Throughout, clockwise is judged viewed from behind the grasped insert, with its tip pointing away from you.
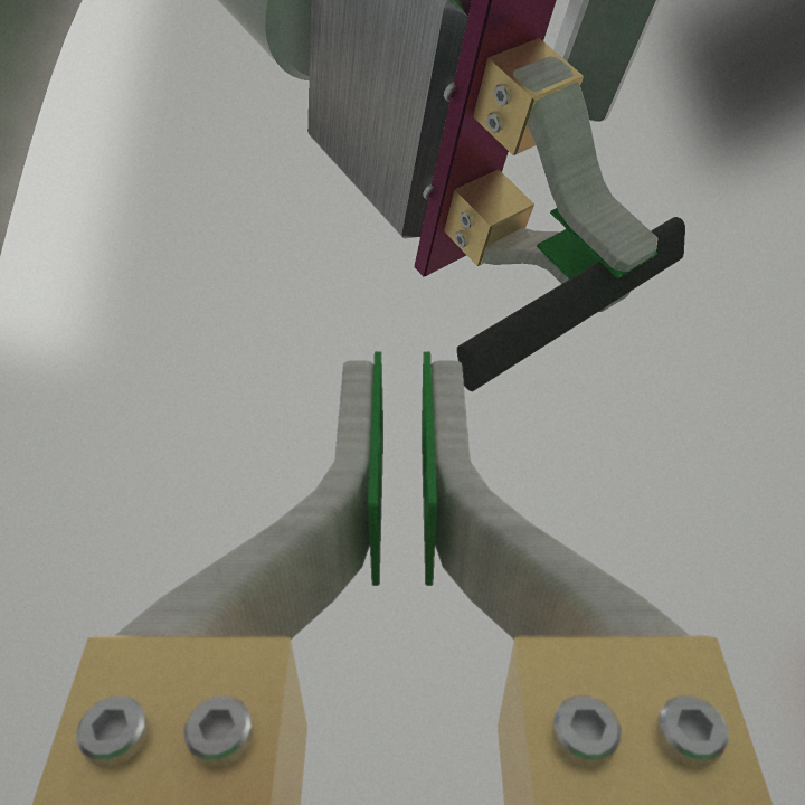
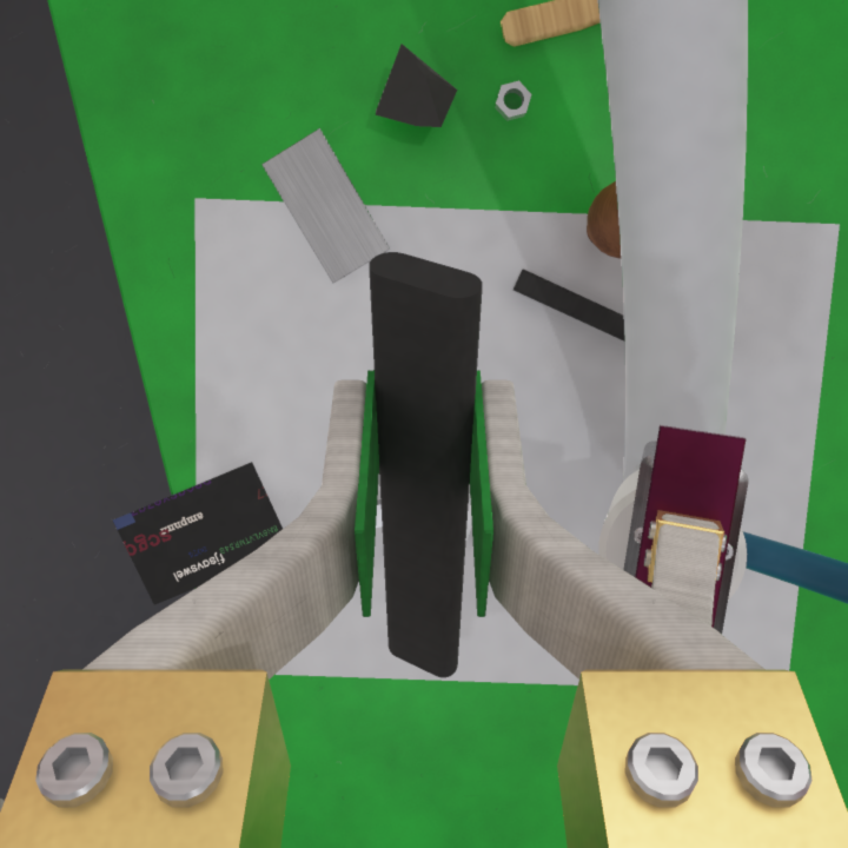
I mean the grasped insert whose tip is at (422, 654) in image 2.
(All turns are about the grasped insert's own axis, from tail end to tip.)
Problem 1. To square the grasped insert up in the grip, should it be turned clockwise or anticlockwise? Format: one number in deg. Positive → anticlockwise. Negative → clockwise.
28

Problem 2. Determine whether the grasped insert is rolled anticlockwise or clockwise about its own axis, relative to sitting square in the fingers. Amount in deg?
28° clockwise

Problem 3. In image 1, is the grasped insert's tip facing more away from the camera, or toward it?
toward
